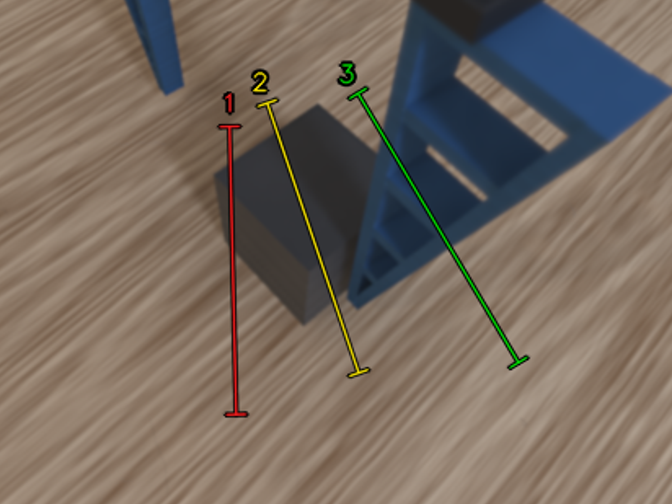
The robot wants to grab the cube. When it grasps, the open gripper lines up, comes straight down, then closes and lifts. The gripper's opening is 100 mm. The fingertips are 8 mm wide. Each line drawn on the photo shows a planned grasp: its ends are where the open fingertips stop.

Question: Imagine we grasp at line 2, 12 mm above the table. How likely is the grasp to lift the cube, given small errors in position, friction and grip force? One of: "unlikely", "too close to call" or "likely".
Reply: likely
